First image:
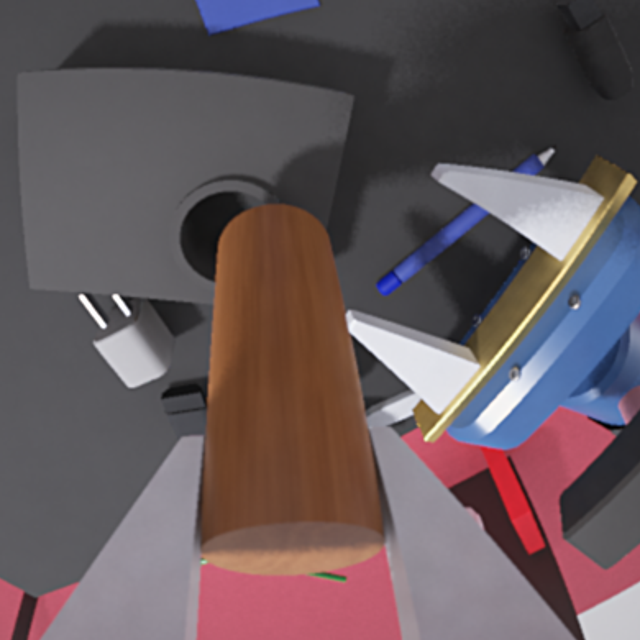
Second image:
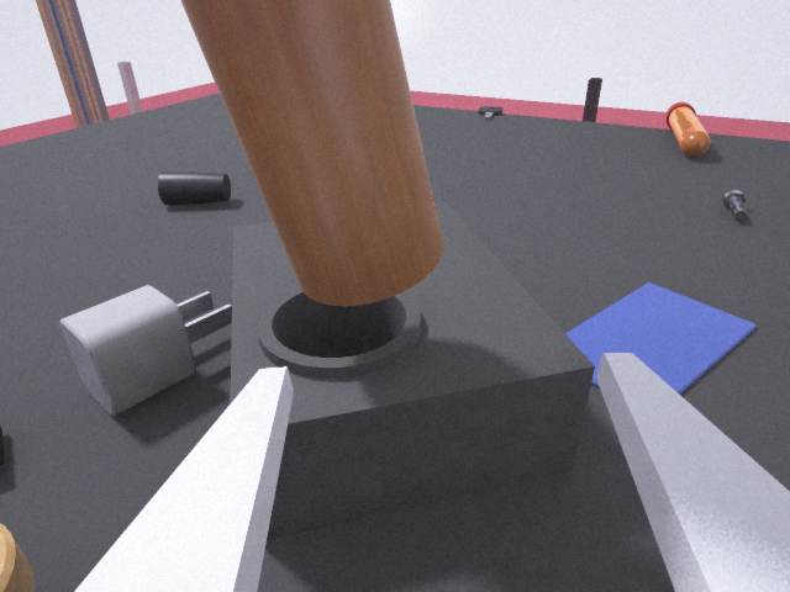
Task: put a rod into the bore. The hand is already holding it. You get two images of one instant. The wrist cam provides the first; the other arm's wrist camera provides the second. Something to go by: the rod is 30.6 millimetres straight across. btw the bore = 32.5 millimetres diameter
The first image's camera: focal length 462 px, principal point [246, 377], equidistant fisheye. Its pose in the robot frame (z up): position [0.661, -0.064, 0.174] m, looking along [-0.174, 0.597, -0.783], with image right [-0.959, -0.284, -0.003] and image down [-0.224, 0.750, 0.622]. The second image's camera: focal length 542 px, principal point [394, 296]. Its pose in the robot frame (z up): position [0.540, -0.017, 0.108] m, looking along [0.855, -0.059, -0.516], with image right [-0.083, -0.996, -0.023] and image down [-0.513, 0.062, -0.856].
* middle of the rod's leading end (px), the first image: [274, 252]
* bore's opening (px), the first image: [230, 239]
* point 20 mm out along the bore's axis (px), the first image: [228, 265]
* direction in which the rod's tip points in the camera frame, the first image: [0.00, -0.78, 0.62]
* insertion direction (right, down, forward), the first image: [0.00, -0.62, 0.78]
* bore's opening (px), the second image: [339, 316]
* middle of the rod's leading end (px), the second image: [370, 259]
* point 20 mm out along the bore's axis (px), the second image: [332, 242]
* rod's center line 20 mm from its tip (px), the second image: [342, 170]
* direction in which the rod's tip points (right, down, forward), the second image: [0.23, 0.79, 0.57]
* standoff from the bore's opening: 20.7 mm
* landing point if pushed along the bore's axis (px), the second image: [374, 340]
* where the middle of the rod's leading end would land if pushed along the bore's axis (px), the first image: [271, 226]
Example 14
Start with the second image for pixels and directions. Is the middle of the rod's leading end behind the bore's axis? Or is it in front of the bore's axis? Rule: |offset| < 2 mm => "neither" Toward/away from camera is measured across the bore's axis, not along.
in front
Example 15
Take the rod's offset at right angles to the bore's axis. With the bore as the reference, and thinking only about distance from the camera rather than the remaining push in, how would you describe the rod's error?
Closer to the camera than the target
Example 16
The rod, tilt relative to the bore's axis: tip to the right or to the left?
right
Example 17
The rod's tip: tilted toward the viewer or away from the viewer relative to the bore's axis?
away
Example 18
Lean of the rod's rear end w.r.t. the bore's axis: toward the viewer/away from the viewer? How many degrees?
3.8 deg toward
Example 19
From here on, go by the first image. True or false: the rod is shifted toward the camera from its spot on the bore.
True
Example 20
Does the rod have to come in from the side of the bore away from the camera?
No
